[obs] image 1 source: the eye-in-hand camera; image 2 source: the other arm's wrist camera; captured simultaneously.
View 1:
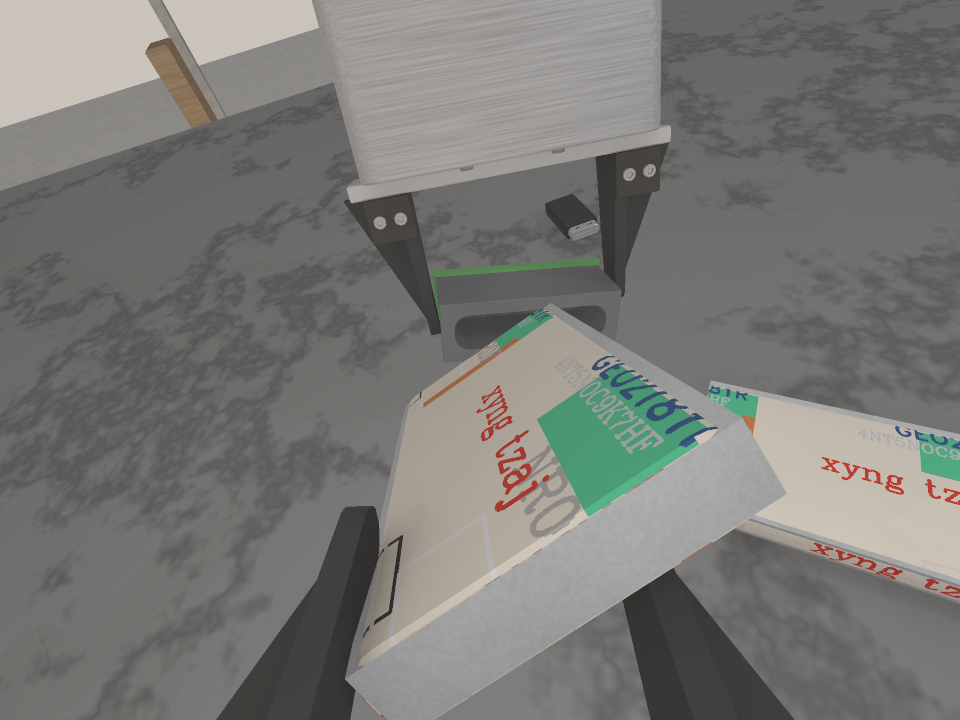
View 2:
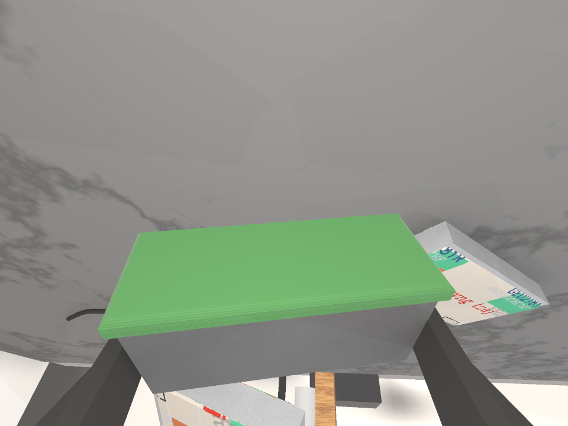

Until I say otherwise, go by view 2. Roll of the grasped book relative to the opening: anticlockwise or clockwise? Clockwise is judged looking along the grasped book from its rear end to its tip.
anticlockwise

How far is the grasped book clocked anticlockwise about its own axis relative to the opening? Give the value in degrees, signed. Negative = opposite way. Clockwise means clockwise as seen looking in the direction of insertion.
32

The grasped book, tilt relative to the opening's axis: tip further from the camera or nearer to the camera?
further

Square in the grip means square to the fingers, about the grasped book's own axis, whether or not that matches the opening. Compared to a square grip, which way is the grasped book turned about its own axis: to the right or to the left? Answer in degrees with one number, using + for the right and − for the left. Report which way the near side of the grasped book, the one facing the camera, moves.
-33

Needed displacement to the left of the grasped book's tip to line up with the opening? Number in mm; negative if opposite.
-24

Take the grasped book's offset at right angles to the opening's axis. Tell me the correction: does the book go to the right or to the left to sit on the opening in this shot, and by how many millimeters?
To the right, 24 millimeters

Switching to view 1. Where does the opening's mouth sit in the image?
(531, 327)

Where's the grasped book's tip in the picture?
(486, 370)

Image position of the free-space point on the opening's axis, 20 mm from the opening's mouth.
(541, 350)

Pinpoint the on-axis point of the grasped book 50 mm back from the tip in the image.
(503, 420)

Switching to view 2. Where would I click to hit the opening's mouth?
(280, 334)

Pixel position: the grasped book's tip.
(222, 393)

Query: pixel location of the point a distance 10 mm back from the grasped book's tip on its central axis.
(224, 411)

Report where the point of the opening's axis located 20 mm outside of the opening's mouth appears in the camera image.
(280, 362)

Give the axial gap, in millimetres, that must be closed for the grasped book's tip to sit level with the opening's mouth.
34 mm

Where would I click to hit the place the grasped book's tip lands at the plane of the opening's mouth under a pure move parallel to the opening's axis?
(209, 349)

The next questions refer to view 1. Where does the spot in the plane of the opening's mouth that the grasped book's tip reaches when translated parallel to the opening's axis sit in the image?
(476, 327)

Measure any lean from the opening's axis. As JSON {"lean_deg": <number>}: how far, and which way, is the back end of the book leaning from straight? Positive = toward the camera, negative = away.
{"lean_deg": 17}

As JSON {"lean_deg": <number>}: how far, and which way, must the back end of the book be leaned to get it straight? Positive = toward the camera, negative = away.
{"lean_deg": -17}

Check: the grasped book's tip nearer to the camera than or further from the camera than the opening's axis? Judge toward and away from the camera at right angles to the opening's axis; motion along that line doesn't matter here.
nearer
